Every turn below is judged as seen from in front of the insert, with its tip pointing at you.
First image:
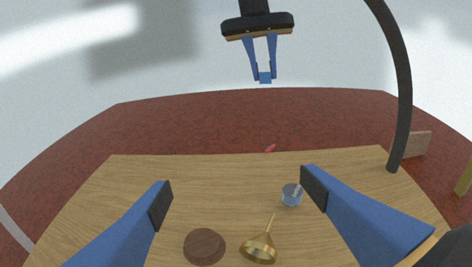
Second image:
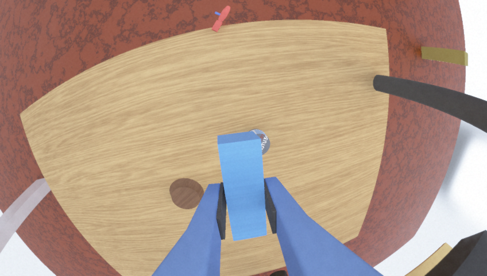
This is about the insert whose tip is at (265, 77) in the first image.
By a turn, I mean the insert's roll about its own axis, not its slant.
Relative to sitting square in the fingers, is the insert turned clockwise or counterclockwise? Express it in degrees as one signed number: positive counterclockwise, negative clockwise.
-5

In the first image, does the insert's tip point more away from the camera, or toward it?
toward
